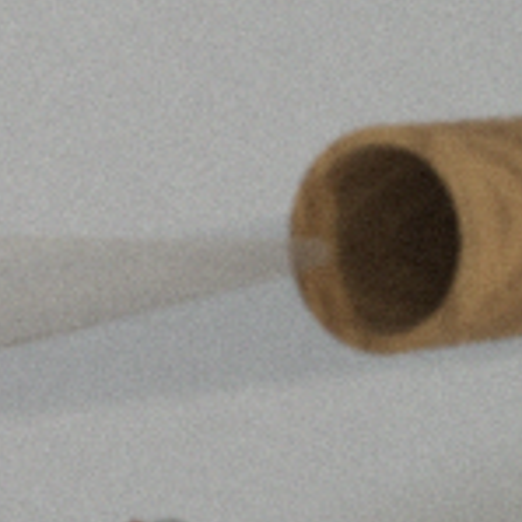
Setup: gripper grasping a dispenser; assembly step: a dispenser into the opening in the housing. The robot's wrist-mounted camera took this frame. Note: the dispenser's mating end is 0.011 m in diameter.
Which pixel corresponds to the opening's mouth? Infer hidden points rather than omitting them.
(378, 241)

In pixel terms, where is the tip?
(320, 253)

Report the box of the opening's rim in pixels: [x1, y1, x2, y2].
[301, 143, 462, 337]

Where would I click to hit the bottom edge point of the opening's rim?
(385, 337)

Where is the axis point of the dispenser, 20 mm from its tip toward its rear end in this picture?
(140, 275)

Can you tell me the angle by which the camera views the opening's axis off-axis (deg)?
40

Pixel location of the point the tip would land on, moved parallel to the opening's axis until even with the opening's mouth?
(321, 253)

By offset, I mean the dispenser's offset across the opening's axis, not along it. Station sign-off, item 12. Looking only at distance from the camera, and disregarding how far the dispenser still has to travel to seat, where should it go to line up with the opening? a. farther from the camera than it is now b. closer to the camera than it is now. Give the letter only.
b

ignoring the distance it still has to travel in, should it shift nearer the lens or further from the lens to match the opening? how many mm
nearer the lens, 6 mm
